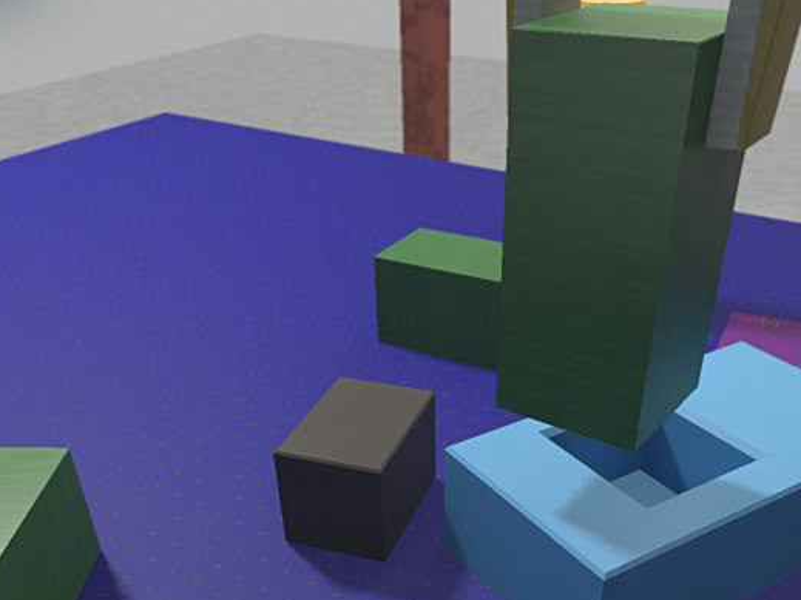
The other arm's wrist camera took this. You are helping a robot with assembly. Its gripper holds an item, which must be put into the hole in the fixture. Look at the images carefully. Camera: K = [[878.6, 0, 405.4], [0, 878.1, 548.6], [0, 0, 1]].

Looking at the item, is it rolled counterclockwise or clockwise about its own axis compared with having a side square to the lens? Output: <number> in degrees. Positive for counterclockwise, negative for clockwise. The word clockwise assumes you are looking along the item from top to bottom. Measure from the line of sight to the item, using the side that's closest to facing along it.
-24
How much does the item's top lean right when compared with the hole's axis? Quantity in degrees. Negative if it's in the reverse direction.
0
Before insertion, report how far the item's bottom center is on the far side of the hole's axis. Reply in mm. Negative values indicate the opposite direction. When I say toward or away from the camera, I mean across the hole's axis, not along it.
-19
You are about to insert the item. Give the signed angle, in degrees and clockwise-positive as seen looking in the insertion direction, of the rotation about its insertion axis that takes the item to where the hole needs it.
+22°
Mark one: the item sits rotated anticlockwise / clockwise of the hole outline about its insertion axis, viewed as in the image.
anticlockwise
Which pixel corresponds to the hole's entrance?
(650, 443)
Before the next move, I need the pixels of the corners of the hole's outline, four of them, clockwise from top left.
(547, 432), (653, 393), (758, 454), (647, 503)
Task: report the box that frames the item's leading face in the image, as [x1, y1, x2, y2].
[495, 352, 697, 453]
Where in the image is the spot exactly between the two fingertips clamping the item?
(633, 124)
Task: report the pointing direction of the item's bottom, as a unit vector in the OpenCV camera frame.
[0.03, 0.78, 0.62]
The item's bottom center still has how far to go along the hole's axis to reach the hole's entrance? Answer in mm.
24 mm
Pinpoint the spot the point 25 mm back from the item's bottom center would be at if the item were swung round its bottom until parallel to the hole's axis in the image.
(608, 310)
